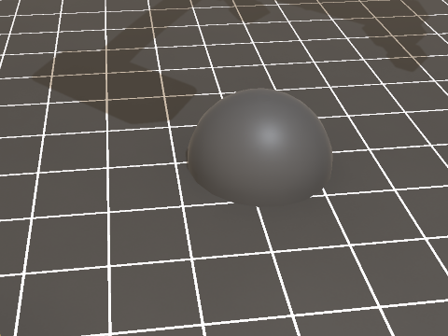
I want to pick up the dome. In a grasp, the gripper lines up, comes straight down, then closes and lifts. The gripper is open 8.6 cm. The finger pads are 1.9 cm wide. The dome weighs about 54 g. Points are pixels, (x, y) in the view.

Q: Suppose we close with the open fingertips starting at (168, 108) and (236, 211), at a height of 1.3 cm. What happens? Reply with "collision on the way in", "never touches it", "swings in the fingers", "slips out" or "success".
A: slips out
